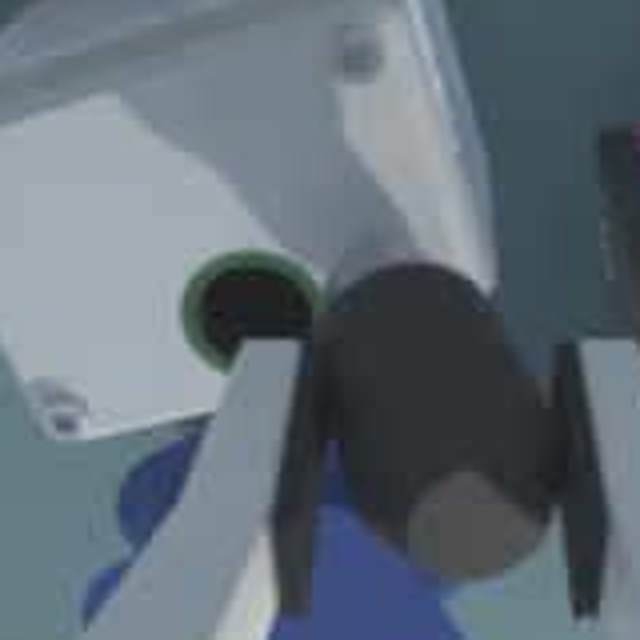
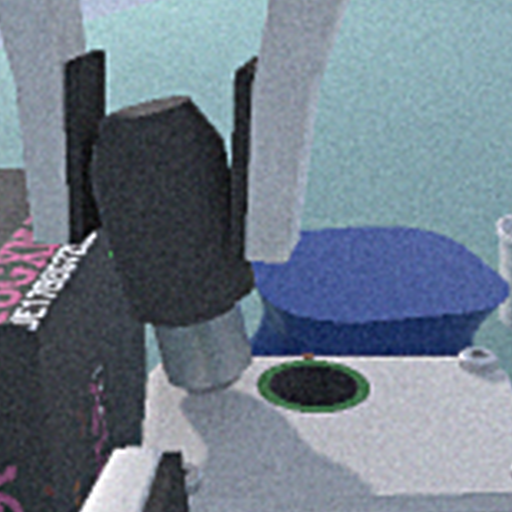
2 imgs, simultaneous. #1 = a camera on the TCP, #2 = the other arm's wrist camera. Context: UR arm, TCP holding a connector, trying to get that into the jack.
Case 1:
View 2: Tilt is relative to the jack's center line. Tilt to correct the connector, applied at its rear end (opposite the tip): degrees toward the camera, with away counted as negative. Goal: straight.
3°
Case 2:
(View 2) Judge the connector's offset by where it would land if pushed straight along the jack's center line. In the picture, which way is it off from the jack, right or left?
left
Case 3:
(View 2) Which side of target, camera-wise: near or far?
Near.
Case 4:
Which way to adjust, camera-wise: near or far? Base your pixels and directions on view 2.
Far.
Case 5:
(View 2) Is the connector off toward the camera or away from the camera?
toward the camera
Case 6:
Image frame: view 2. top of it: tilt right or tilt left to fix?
right
